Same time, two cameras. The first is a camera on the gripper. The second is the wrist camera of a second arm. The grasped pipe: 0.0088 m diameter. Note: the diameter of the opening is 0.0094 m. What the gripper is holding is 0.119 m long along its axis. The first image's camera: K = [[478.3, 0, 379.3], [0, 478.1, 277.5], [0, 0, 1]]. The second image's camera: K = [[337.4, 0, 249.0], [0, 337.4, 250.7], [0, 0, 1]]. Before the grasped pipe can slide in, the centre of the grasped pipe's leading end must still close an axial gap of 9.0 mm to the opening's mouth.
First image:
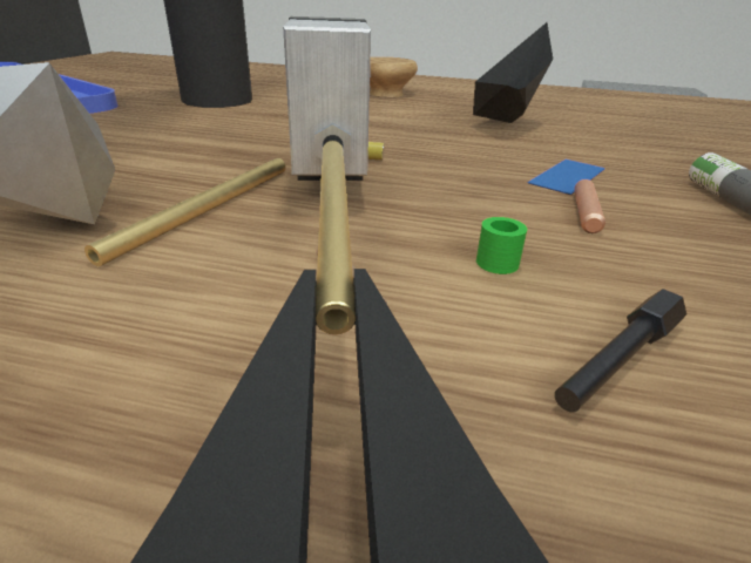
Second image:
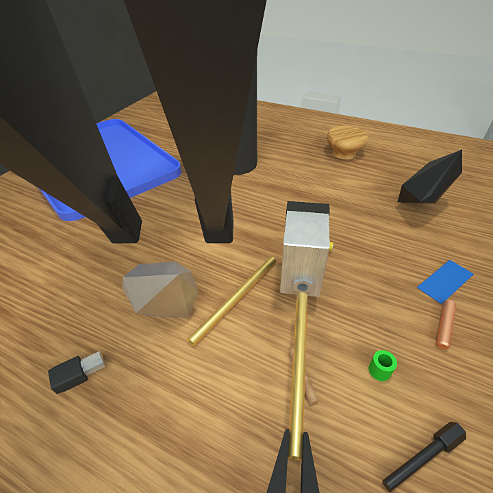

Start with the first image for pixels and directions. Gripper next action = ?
It's lined up and straight, so push it straight in.
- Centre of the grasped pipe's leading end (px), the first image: [332, 151]
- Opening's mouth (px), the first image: [332, 145]
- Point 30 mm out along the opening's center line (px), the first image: [333, 167]
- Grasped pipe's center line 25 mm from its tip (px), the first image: [333, 171]
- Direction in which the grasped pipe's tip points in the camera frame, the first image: [-0.09, -0.53, 0.85]
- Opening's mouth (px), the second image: [302, 287]
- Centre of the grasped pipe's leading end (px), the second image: [302, 295]
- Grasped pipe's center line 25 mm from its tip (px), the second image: [301, 321]
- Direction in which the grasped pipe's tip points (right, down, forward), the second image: [0.15, -0.70, 0.70]
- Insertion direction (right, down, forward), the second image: [0.15, -0.70, 0.70]
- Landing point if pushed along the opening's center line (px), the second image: [302, 287]
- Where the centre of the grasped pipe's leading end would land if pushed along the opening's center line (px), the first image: [332, 145]
